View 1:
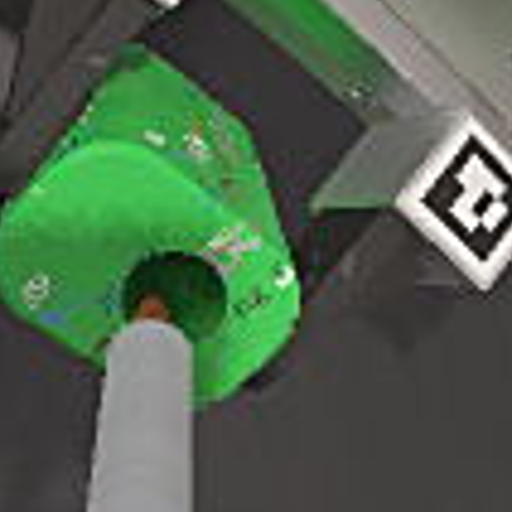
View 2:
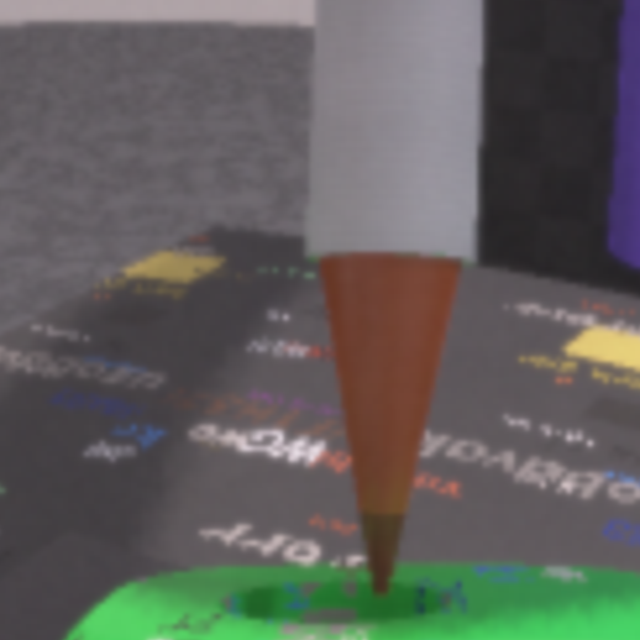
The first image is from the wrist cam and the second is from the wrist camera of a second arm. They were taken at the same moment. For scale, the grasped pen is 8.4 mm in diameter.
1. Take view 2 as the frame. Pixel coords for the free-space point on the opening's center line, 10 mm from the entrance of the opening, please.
(333,406)

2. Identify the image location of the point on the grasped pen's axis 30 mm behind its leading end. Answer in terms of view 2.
(398,23)

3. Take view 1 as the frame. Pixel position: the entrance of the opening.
(174,300)

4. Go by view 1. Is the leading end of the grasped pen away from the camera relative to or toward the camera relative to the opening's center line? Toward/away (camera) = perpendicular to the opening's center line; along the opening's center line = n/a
toward

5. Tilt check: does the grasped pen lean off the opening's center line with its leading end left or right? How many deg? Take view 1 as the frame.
right, 2.2°

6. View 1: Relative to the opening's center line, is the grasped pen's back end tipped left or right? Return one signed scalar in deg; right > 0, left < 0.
-2.2

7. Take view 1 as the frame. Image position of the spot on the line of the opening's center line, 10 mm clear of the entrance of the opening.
(177,335)

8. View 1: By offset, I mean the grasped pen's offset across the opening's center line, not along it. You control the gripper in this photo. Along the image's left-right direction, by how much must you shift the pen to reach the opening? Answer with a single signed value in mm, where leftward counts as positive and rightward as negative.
-2 mm

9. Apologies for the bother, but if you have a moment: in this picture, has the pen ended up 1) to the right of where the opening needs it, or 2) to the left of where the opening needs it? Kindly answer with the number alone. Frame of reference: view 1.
2

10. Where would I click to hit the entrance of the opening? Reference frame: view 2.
(335,600)

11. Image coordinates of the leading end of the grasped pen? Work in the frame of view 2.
(380,593)

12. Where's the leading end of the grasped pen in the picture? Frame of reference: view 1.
(154,294)

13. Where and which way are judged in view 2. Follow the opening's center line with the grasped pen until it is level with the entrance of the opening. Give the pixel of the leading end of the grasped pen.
(380,597)

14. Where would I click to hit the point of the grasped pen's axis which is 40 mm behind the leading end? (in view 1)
(142,466)

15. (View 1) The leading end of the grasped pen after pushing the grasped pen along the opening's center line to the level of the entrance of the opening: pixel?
(154,293)

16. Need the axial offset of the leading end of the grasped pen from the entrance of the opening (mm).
0 mm
